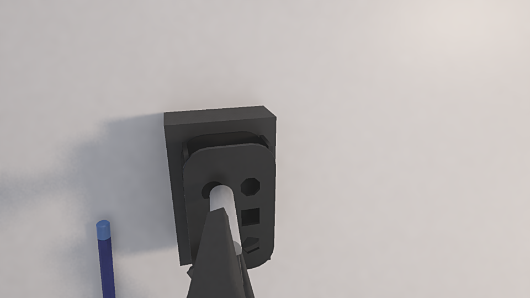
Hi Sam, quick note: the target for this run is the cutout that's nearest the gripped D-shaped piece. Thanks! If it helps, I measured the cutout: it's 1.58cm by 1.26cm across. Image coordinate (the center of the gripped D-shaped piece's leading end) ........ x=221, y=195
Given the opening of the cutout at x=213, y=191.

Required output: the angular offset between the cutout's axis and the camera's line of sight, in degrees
30

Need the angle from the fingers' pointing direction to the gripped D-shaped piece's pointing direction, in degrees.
0

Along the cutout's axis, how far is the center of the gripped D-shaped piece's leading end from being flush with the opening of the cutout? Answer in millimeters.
9.2 mm

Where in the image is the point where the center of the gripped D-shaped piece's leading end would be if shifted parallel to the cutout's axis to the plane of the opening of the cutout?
x=219, y=188

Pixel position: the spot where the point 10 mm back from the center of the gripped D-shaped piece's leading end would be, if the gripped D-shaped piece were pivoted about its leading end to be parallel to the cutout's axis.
x=223, y=203

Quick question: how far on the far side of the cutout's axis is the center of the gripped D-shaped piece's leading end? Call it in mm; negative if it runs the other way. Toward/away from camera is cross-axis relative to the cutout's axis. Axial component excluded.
-0.9

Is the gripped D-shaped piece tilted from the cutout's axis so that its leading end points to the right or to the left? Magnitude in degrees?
7° right

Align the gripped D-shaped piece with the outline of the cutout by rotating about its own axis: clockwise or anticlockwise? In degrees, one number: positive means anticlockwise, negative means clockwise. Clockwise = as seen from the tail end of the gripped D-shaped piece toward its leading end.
-17

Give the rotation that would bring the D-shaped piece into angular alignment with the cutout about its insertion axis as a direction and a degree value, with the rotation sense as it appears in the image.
clockwise 17 deg
